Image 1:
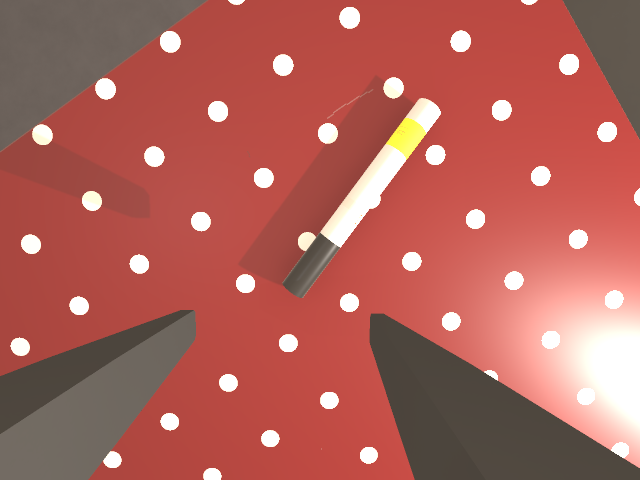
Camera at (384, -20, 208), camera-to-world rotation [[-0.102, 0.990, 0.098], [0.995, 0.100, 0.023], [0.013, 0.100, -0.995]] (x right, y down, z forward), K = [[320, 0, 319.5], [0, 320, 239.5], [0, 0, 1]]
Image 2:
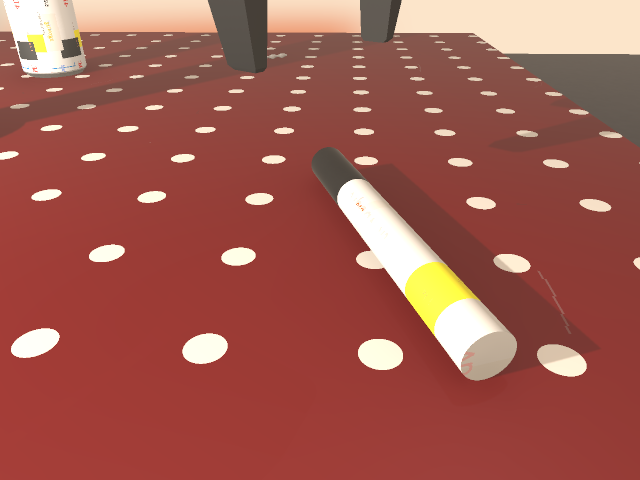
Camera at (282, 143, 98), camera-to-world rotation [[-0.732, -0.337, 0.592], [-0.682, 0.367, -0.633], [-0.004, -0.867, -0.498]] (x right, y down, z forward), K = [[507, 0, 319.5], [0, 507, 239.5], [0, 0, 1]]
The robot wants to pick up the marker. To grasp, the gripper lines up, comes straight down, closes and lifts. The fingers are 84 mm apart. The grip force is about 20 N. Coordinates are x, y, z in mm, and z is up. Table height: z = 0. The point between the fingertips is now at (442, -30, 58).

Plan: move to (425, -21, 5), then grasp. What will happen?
It's held firmly, and lifts cleanly.
